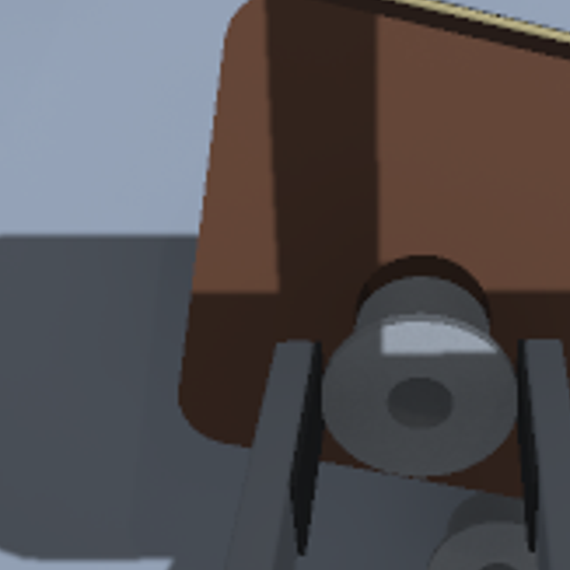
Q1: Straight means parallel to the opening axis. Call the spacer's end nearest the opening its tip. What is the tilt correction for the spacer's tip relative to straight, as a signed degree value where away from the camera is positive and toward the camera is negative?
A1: +12.1°
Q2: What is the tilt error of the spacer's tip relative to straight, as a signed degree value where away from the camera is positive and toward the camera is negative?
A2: -12.1°
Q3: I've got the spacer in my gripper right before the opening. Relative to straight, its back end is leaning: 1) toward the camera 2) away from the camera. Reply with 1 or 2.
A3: 2
